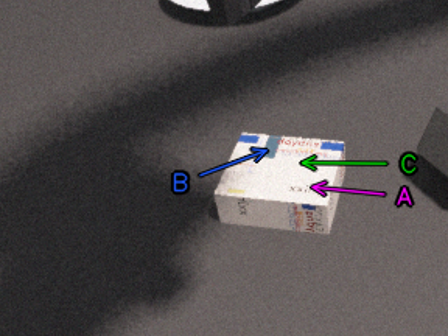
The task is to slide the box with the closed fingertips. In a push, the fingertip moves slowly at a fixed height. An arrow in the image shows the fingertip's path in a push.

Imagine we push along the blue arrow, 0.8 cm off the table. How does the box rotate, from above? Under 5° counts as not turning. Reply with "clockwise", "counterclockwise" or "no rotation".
clockwise
